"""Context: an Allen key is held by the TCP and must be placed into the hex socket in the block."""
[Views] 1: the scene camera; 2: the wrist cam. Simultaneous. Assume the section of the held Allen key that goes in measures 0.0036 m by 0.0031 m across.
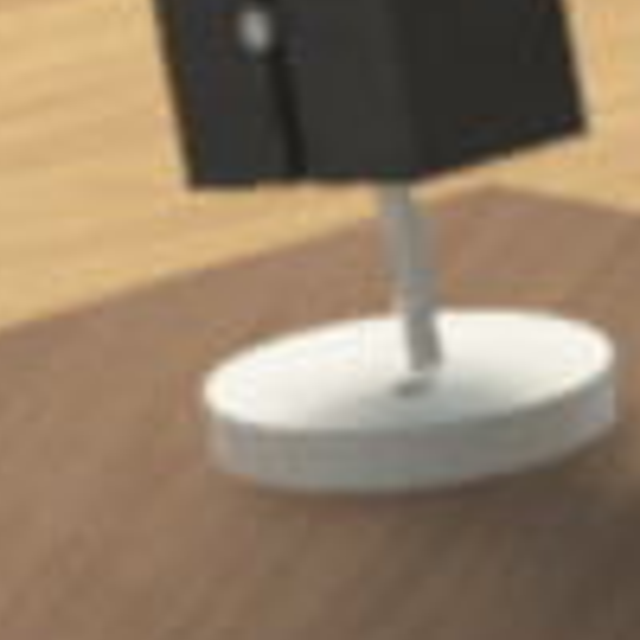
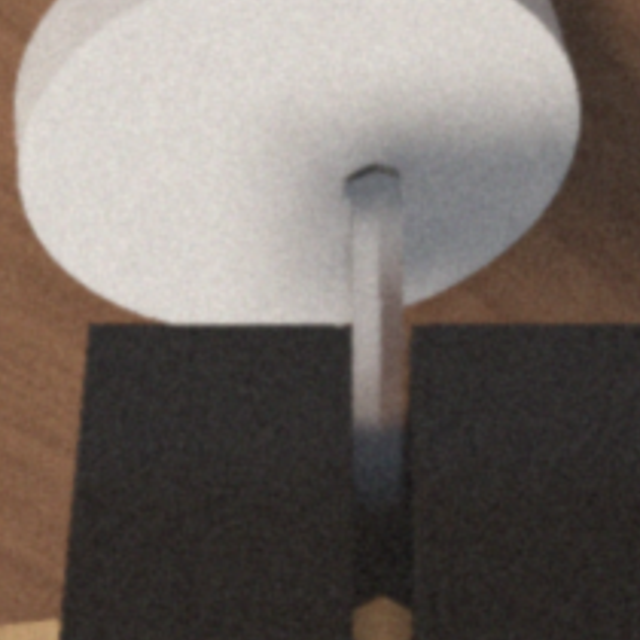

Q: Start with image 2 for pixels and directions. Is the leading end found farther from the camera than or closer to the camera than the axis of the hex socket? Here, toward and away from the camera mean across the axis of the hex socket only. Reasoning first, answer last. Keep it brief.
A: Image 2: leading end at [376, 187], hex socket at [373, 186]
Image 1: leading end at [426, 366], hex socket at [414, 386]
Let g be the gap along the axis, d the offset away from image 2's camera, and s the offset to the right in image 2
s ≈ 0.2 mm
In image 2 it looks 0.1 mm out along the axis: 0.77 g + 0.64 d = 0.1
In image 1 it looks 1.7 mm out along the axis: 0.96 g - 0.2 d - 0.19 s = 1.7
Solving: g = 1.5 mm, d = -1.6 mm
=> closer
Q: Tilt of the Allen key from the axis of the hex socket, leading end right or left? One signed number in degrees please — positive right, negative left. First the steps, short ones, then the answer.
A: Leading end at [376, 187]
30 mm back along its center line: [381, 590]
If it were straight, that would be at [458, 586]
The difference has a component of 76.4 px left
At about 17.77 px/mm, that's 76.4 / 17.77 = 4.3 mm
Its back end leans asin(4.3 / 30) = 8° that way, so its leading end points right
=> 8
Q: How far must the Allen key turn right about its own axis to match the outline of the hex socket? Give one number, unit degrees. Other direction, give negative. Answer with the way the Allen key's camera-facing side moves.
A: 1
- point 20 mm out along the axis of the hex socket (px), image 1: [393, 171]
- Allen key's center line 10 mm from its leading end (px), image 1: [406, 258]
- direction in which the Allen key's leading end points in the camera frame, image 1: [0.17, 0.98, 0.13]
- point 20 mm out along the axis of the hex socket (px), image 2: [423, 435]
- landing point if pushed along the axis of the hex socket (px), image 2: [373, 170]
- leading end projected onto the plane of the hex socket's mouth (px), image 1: [428, 381]
